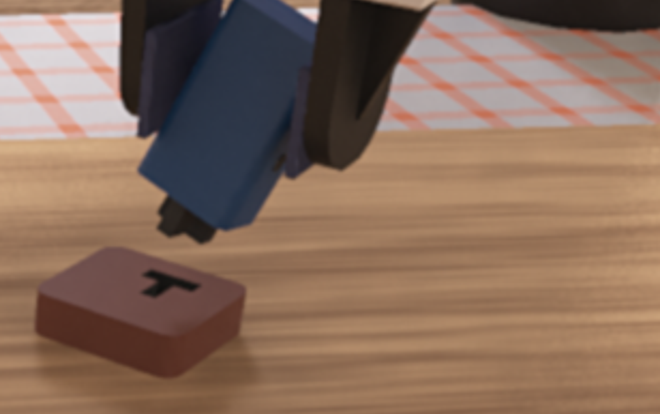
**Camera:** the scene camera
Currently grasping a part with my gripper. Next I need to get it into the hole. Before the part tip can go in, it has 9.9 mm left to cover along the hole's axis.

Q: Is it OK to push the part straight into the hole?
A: No. Tilt the part's top 22° left, pivoting on its lower end. Shift the part 0.9 mm left and 1.8 mm to the near side. Then push it straight in.
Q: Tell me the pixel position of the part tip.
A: (174, 230)
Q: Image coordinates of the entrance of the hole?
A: (162, 286)
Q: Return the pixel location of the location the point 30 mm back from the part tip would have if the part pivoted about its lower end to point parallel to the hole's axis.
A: (198, 59)
